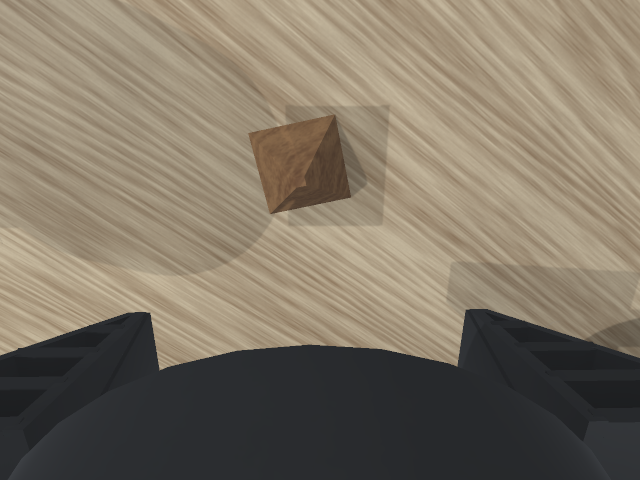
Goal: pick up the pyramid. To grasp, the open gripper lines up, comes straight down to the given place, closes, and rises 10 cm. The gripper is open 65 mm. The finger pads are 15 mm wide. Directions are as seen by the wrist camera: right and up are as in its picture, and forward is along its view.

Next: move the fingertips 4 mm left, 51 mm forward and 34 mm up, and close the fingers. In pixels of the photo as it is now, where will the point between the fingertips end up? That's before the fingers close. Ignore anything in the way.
(301, 201)

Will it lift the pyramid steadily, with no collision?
No.

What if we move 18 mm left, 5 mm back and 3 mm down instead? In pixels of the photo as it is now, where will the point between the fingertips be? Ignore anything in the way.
(221, 361)

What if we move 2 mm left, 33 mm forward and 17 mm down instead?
(304, 374)

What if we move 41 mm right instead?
(501, 339)

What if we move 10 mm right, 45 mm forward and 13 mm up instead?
(345, 265)
